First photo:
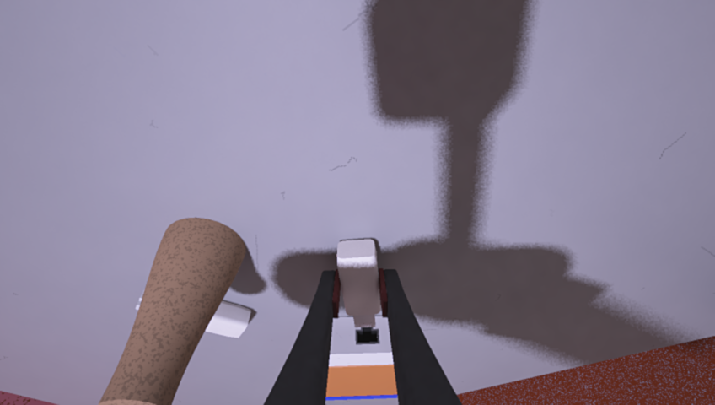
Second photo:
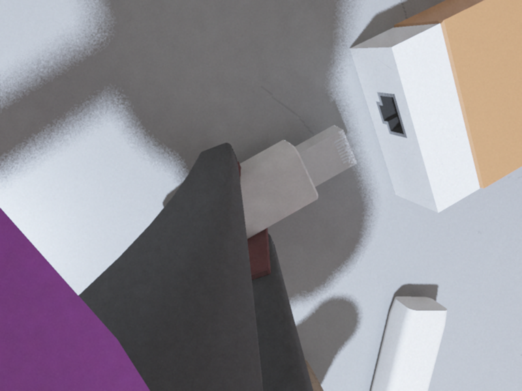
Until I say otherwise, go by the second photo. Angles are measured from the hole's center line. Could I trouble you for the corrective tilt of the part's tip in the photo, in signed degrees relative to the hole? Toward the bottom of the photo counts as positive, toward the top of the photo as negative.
+2°

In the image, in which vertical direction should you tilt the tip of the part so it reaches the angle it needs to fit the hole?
Down

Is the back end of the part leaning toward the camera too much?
No

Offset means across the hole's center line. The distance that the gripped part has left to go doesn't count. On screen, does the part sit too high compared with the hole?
No
